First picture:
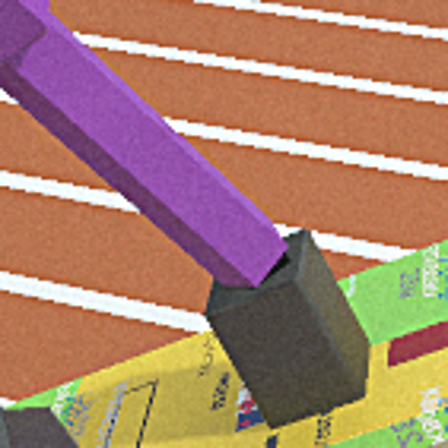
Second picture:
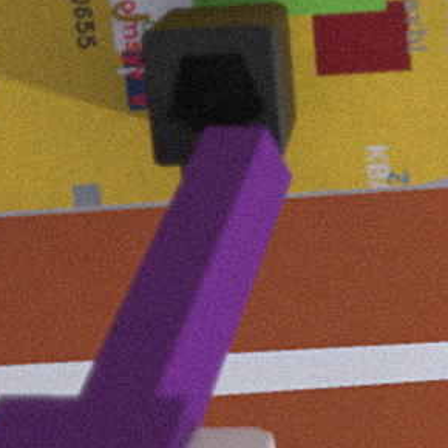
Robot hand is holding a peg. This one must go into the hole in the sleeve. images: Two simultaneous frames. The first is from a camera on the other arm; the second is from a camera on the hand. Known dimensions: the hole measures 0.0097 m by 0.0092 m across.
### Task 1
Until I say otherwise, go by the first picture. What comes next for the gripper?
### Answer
Swing the peg's tail end 15 degrees to the right and 15 degrees away from the viewer, pivoting on its tip. Move the peg 0.6 mm to the left and 6.3 mm away from the viewer. Then push it straight in.

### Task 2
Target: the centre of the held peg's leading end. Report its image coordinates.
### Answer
[253, 256]

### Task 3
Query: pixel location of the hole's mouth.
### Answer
[255, 269]

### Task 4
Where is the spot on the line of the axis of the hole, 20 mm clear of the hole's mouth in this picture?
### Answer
[177, 131]

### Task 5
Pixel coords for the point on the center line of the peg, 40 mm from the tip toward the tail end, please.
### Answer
[20, 42]

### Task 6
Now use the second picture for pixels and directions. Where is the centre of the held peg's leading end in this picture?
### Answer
[242, 163]

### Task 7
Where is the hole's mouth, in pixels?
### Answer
[213, 96]

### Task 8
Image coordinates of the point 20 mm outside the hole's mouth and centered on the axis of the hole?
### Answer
[188, 137]

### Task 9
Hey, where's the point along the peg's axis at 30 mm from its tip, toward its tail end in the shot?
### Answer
[159, 358]

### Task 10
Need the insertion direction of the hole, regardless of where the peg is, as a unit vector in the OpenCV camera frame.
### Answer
[-0.07, -0.23, 0.97]

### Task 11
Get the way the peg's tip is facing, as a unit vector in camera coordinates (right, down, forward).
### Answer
[0.07, -0.53, 0.85]

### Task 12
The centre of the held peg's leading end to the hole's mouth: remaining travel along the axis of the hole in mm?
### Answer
4.3 mm

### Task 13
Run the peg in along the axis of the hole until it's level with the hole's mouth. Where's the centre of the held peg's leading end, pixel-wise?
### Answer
[246, 153]

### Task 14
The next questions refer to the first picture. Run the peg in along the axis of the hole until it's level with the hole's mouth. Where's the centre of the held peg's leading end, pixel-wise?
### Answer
[270, 286]
